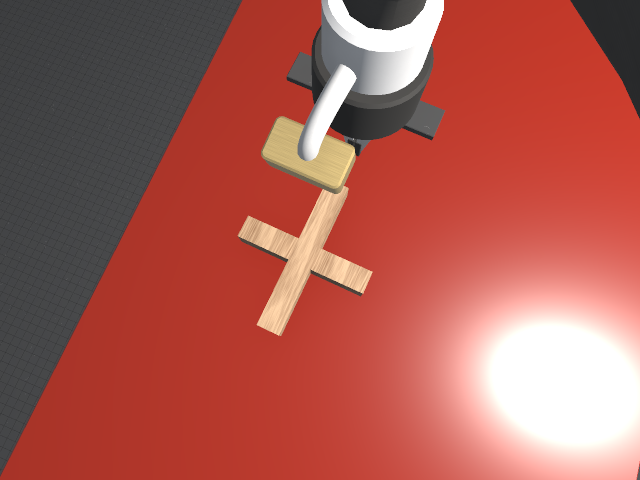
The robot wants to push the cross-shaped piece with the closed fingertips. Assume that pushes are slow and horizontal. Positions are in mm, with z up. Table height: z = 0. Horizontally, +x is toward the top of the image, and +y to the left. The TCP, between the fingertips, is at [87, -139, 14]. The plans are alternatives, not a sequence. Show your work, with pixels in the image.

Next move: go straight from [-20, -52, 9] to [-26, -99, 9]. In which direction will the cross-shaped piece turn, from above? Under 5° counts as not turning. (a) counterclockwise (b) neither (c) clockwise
Center of mass: [304, 256]
Path: [261, 259] to [313, 265]
Looking along the push, its line passes 7 mm right of the center of mass.
Pushing on the right turns it counterclockwise.
Answer: a

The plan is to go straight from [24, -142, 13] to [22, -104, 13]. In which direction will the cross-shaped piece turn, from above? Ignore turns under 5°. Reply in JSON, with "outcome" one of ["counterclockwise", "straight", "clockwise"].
Center of mass: [304, 256]
Path: [359, 212] to [319, 213]
Looking along the push, its line passes 39 mm right of the center of mass.
Pushing on the right turns it counterclockwise.
Answer: {"outcome": "counterclockwise"}

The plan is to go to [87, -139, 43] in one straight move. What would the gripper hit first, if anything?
Path of the gripper's tip: [354, 149] to [357, 134]
Height above the table: 14 mm to 43 mm
Nothing is in the way.
Answer: Nothing

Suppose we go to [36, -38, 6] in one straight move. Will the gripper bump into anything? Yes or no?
Path of the gripper's tip: [354, 149] to [249, 202]
Height above the table: 14 mm to 6 mm
Nothing is in the way.
Answer: No

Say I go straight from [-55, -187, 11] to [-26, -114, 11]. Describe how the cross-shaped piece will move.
Center of mass: [304, 256]
Path: [411, 297] to [329, 265]
The line of the push goes through the center of mass.
That leaves almost no lever to turn it.
Answer: It slides along with almost no turn.
